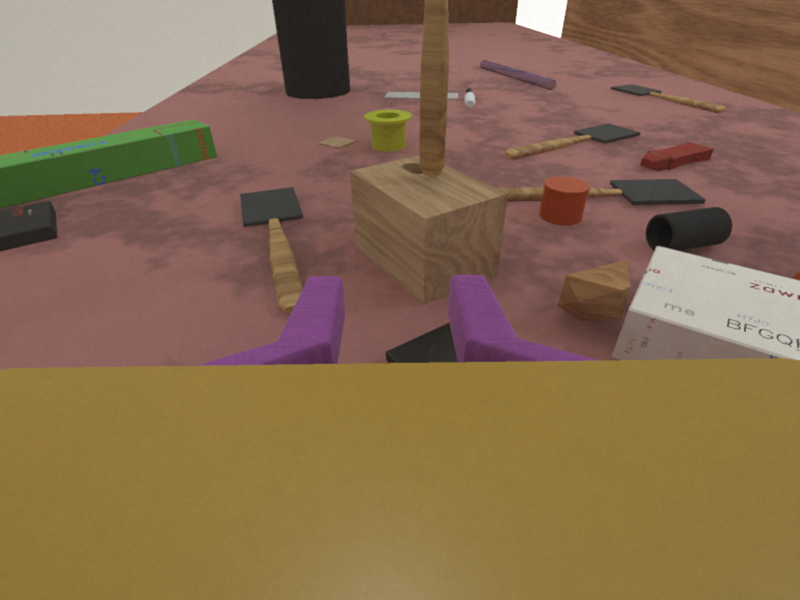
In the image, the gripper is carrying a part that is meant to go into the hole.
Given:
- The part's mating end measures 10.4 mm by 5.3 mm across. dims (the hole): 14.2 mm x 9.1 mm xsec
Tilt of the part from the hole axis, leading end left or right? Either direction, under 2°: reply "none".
none
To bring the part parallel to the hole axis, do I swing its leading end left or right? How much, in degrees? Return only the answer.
0°
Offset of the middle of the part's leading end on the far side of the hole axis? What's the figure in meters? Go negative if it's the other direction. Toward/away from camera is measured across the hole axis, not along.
-0.0122
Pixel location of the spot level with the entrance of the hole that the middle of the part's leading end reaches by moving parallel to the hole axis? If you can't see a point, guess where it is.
(431, 178)
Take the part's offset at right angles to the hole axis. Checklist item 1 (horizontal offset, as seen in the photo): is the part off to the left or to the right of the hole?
Right
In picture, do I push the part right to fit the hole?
No
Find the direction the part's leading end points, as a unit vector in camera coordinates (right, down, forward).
[0.01, 0.81, 0.59]
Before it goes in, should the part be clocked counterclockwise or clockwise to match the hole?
clockwise
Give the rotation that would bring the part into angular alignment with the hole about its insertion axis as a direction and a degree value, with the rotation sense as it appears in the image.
clockwise 29 deg
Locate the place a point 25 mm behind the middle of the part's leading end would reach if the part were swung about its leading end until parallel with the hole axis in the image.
(433, 108)
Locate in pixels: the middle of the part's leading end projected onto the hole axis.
(415, 164)
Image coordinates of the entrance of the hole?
(415, 168)
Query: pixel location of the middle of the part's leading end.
(431, 175)
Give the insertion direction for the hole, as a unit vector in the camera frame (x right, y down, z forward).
[0.01, 0.81, 0.59]
